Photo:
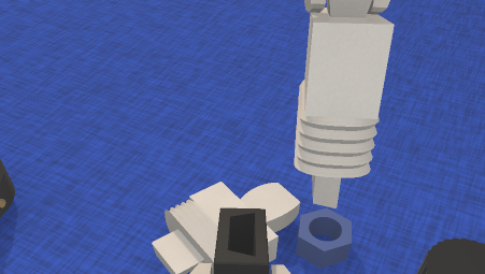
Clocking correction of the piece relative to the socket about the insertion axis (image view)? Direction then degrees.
CCW 6 deg

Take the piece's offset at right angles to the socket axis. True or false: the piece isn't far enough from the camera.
False

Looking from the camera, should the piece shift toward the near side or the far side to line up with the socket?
Near side

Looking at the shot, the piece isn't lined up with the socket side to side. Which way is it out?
Right

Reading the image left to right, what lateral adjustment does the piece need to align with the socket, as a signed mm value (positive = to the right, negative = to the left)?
-23 mm
